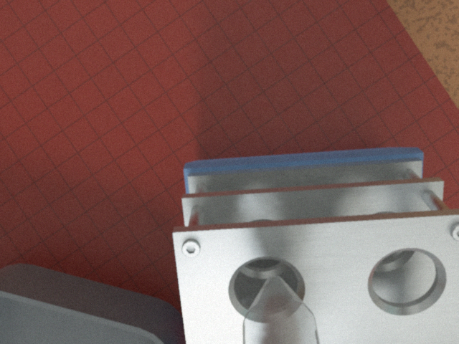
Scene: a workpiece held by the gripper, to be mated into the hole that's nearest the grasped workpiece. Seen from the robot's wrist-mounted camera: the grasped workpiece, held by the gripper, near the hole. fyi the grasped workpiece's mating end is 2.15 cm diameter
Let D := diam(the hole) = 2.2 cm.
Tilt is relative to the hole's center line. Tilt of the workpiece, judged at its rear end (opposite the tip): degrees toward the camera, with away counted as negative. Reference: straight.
-9°
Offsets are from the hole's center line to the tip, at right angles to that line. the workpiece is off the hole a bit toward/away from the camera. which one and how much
toward, 6.1 mm
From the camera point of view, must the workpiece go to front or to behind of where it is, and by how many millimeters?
To behind, 6.1 mm
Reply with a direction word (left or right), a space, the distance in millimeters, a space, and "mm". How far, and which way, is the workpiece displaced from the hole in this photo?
right 2.9 mm
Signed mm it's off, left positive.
-2.9 mm
